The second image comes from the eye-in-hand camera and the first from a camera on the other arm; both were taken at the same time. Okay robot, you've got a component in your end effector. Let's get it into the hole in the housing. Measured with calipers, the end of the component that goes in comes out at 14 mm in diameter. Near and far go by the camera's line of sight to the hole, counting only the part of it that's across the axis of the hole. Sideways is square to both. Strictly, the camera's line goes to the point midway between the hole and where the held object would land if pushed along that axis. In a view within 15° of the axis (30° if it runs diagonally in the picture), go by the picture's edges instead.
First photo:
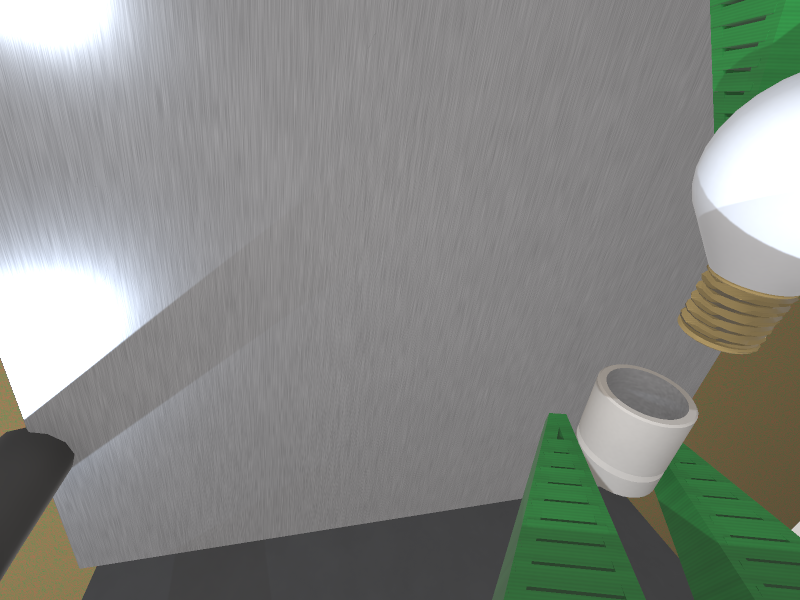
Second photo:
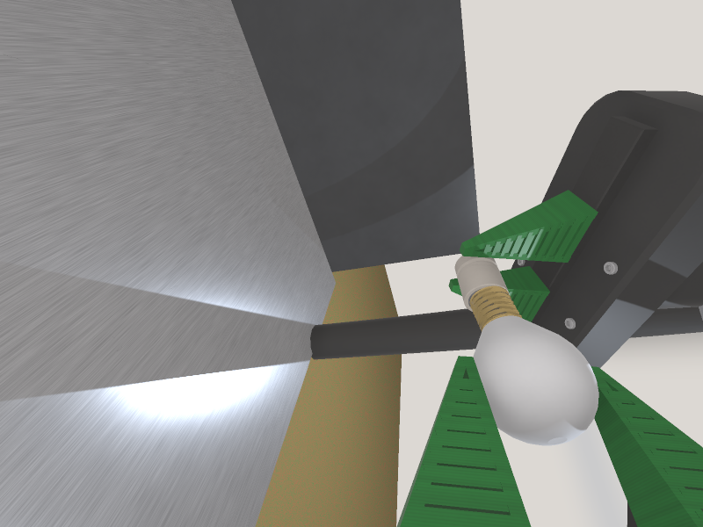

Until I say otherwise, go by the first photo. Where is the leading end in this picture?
(714,332)
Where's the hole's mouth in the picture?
(645,391)
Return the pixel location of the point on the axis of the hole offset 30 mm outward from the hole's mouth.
(711,259)
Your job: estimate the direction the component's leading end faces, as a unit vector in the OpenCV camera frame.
[-0.02, 0.82, 0.57]
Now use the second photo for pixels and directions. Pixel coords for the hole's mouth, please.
(486,299)
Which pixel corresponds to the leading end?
(488,298)
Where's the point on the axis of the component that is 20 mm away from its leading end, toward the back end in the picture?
(510,344)
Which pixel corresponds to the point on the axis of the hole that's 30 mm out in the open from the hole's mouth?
(508,363)
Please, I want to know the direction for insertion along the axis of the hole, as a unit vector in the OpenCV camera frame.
[0.08, -0.63, 0.77]
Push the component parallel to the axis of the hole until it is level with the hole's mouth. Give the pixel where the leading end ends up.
(480,276)
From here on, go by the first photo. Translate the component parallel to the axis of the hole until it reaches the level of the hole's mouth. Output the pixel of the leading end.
(690,376)
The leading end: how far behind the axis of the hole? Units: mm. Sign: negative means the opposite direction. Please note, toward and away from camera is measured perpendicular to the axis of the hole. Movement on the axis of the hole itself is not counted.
13
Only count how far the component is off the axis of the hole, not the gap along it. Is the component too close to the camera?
No.
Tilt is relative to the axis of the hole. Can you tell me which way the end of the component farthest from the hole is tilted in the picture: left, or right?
Right
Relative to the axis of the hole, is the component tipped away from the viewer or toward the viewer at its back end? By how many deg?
5° toward
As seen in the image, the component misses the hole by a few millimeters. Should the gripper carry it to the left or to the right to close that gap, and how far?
To the left, 5 mm
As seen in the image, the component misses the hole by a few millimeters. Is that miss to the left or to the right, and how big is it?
To the right, 5 mm
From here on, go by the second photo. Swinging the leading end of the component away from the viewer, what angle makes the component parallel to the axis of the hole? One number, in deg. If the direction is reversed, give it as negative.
3
